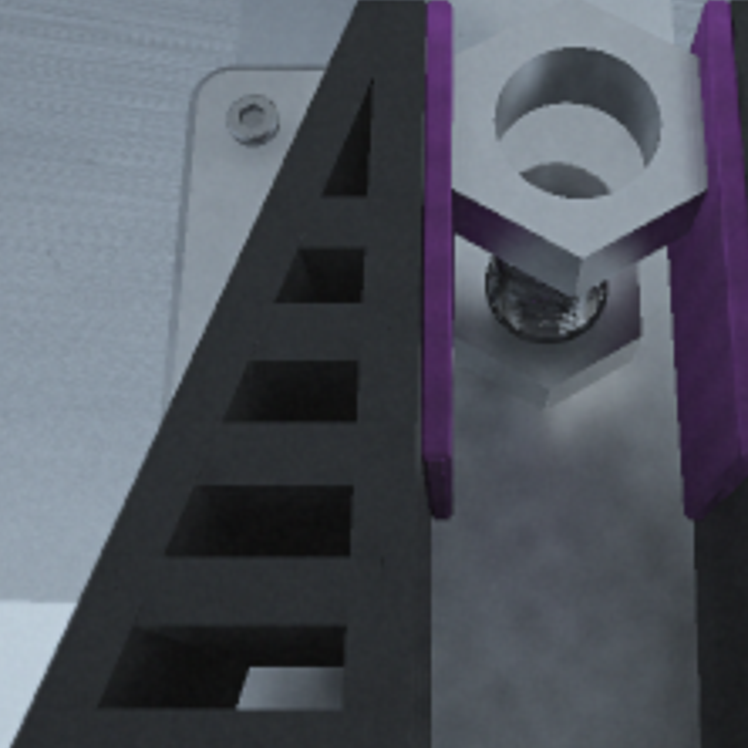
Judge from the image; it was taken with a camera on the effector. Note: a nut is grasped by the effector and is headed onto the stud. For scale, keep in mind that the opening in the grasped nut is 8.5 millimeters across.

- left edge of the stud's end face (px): [495, 207]
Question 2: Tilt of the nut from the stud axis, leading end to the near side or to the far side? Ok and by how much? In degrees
0°
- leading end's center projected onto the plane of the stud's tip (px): [560, 219]
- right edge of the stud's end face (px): [620, 230]
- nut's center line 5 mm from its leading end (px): [575, 135]
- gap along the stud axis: 7.4 mm
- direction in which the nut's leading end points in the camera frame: [0.00, 0.40, 0.92]
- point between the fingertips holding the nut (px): [566, 74]
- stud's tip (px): [558, 218]
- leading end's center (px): [568, 172]
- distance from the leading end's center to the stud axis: 0.1 mm
